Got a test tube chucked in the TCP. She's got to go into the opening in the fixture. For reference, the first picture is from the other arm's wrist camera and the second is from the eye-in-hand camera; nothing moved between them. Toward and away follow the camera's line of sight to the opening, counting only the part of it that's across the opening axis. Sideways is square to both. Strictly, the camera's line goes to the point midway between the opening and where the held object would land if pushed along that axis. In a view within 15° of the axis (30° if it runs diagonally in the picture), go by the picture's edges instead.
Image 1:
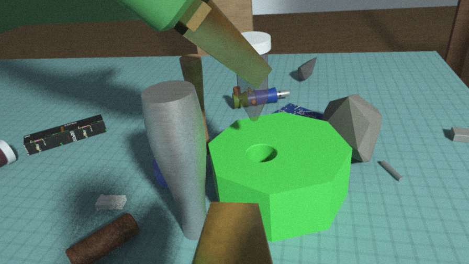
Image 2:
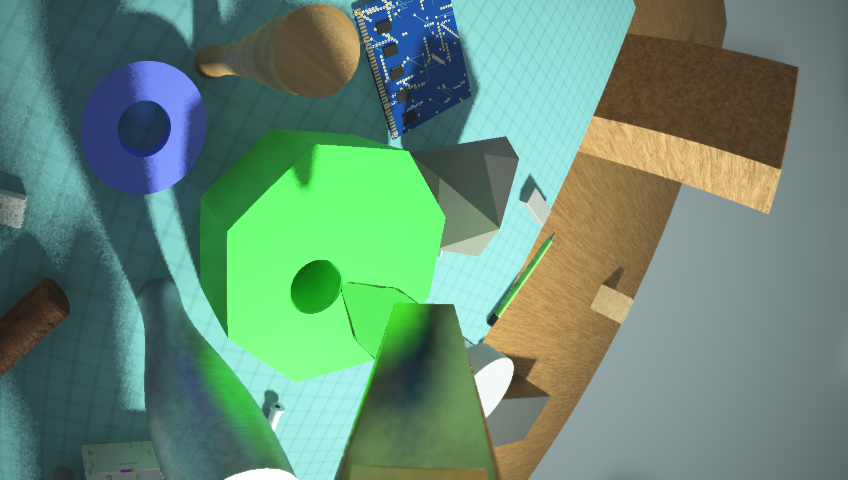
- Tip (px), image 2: (347, 288)
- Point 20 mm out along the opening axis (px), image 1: (260, 132)
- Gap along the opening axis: 26.1 mm
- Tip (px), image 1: (254, 119)
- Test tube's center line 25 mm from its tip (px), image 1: (252, 92)

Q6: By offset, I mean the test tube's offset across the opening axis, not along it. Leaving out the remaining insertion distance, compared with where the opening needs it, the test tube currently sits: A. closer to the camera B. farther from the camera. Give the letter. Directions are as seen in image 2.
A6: A
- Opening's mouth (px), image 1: (261, 152)
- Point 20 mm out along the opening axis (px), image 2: (340, 307)
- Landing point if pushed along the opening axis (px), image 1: (255, 145)
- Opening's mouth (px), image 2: (317, 286)
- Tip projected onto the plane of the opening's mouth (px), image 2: (316, 262)
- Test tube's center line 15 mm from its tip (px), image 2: (369, 308)
